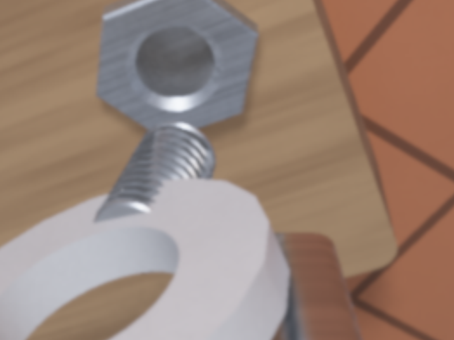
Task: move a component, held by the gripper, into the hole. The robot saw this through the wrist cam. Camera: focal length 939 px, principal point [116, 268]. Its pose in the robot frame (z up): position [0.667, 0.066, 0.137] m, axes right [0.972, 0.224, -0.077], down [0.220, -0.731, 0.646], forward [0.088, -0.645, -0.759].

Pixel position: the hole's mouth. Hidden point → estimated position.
[174, 67]
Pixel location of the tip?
[178, 154]
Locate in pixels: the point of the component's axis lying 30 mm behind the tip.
[94, 309]
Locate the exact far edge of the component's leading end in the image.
[176, 186]
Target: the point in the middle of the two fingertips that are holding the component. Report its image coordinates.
[103, 257]
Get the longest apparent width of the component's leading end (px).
77 px
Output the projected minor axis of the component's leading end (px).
63 px
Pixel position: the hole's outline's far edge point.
[172, 102]
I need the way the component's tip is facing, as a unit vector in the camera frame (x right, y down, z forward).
[0.33, -0.60, 0.73]
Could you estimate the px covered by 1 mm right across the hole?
7.6
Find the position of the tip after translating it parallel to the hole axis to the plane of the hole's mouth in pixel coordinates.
[181, 97]
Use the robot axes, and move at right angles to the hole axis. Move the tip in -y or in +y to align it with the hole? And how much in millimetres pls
+y, 4 mm
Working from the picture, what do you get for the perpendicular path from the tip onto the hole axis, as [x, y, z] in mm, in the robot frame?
[-2.1, 4.0, 0.0]
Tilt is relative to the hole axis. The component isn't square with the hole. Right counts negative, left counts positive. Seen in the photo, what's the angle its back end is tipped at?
15°
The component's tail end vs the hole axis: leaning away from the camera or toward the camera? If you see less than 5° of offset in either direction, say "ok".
ok
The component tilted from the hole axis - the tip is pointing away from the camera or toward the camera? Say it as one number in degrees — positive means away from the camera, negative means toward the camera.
1
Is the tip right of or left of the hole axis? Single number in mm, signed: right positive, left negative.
1
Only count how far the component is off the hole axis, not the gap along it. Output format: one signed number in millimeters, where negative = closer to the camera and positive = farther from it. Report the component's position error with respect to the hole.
4
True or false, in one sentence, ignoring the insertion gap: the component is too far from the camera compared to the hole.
True, it is too far from the camera.
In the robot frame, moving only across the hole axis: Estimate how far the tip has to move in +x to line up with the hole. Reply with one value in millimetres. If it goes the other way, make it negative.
-2
